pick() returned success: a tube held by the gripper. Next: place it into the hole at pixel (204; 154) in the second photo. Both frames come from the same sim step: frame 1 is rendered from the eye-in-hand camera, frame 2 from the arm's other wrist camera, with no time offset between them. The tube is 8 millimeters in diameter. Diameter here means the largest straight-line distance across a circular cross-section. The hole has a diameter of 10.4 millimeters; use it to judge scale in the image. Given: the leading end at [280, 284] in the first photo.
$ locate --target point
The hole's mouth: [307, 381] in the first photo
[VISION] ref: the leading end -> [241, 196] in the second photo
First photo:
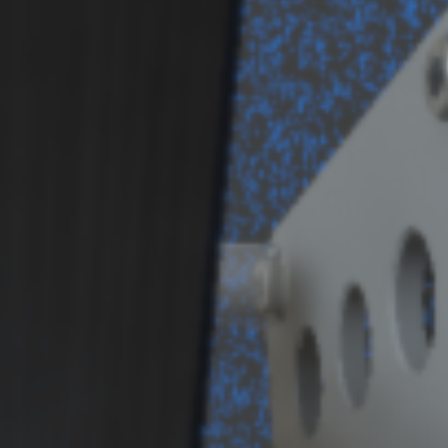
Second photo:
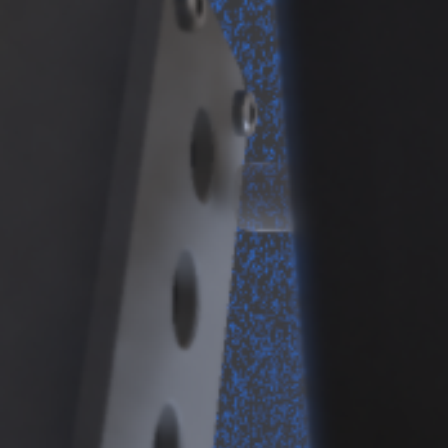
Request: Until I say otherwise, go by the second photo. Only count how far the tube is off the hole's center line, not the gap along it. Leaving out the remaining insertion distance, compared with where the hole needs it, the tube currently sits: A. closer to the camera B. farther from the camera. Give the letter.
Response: B
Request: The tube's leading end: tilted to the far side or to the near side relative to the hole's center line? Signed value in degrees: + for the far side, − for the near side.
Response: +2
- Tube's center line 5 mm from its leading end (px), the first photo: [228, 286]
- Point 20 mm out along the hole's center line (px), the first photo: [95, 384]
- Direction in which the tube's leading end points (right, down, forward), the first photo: [0.99, -0.03, 0.11]
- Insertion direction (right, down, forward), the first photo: [1.00, -0.01, 0.08]
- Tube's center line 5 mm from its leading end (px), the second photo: [284, 197]
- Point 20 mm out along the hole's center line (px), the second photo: [386, 157]
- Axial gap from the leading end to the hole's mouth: 2 mm
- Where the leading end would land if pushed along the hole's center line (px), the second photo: [221, 196]
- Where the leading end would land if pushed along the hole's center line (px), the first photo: [304, 284]
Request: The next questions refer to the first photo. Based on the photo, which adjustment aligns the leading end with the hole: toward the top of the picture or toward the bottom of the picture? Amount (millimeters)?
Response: Down, 9 mm
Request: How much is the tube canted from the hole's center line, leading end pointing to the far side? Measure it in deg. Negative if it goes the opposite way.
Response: +2
